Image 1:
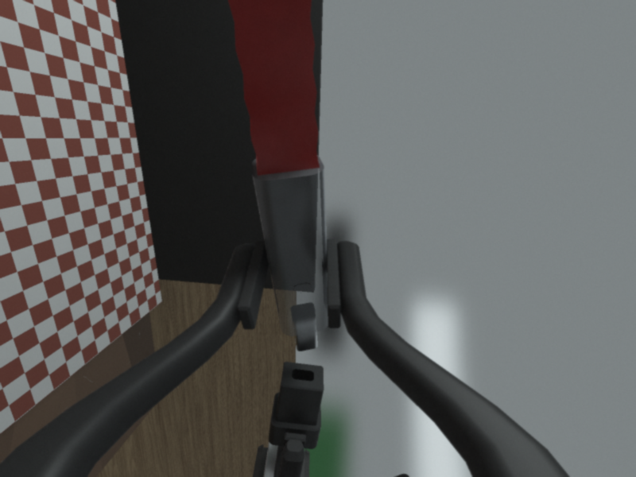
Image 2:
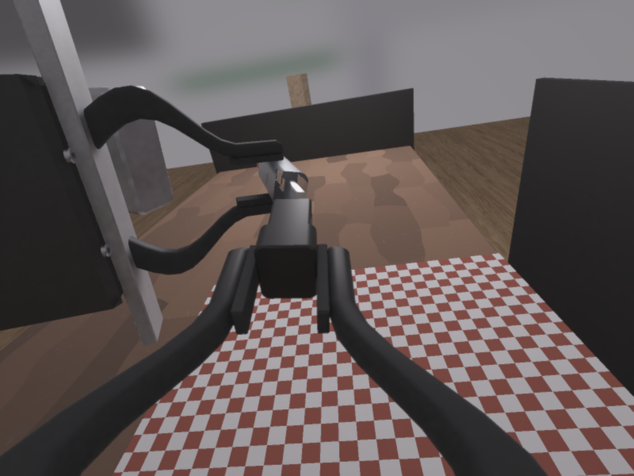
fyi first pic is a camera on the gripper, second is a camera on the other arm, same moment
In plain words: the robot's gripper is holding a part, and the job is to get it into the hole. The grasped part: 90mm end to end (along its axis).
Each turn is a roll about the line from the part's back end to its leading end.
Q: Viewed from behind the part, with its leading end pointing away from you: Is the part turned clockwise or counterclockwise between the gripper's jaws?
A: Counterclockwise
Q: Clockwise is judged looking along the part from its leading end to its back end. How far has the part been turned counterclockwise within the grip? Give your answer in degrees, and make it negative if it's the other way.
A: -12.2
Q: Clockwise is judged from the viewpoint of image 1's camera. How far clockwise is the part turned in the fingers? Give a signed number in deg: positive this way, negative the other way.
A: -12.2
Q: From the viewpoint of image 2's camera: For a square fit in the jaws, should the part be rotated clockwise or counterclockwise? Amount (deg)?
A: Counterclockwise, 12.2 deg
